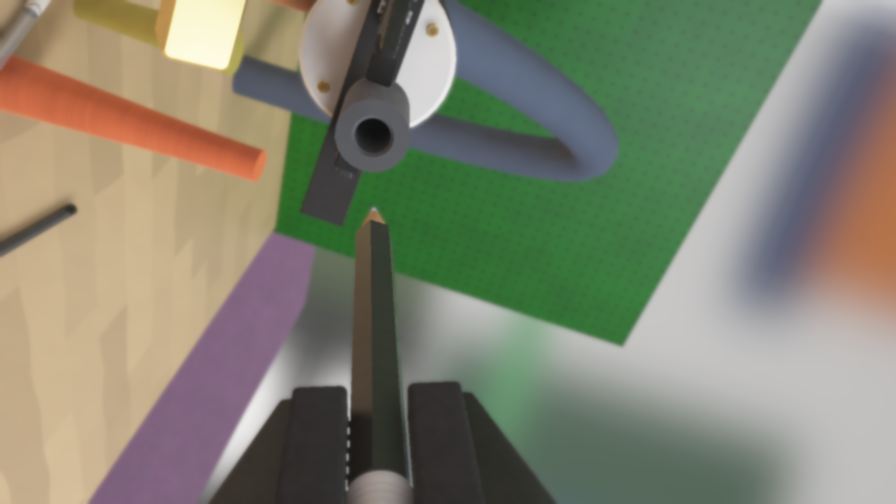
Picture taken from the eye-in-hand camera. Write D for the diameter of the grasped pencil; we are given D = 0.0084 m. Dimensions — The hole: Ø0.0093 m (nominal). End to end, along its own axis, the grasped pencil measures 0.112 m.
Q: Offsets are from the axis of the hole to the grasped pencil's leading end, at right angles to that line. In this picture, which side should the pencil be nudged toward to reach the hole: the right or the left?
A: It should be nudged toward the left.

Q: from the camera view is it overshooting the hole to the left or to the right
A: to the right

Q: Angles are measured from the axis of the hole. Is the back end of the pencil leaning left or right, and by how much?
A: Right, 2.7°

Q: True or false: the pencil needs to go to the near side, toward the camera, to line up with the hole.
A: True

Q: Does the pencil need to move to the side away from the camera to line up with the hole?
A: No

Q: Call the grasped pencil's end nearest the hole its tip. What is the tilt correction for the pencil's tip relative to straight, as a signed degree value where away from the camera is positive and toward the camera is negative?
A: -2.0°
